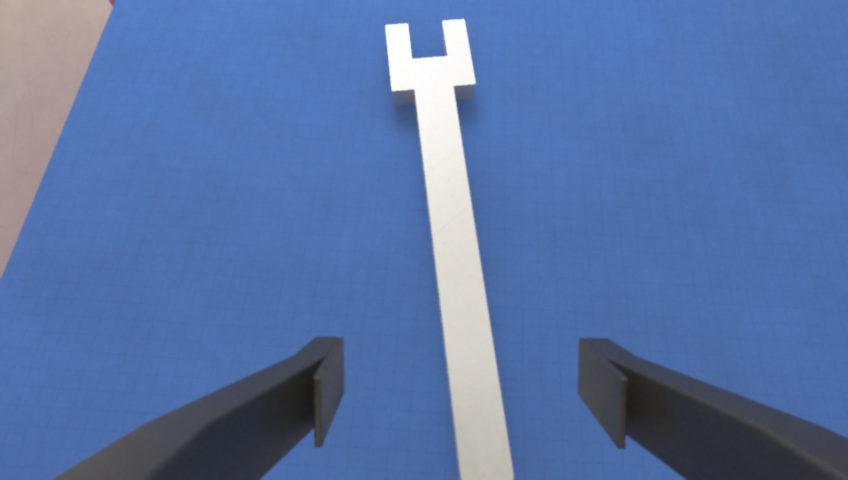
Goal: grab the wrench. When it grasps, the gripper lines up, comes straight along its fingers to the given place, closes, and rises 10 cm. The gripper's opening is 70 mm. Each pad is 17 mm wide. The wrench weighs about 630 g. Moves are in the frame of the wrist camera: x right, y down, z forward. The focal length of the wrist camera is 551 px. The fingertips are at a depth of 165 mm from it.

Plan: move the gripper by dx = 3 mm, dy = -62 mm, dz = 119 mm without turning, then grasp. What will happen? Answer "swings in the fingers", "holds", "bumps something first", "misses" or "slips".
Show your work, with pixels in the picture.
Open fingertips: (382, 192) and (518, 192)
Their height above the table: 11 mm
Way in: clear.
The fingers overlap it by 7 mm from their tips.
Width at the pads: 22 mm
Once gripped, the pads press on it about 10° from head-on.
Weight: about 630 g
Center of mass: (447, 196)
The pads can hold that.
Answer: holds

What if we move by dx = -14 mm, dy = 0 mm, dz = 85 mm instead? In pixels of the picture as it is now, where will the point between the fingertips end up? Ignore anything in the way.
(417, 322)

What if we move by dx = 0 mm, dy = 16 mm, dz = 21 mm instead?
(456, 398)

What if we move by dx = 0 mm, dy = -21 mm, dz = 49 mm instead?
(452, 283)

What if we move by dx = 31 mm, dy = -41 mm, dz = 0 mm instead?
(562, 229)

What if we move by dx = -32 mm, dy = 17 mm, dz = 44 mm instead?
(367, 382)

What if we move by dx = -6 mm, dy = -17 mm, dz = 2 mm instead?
(439, 306)
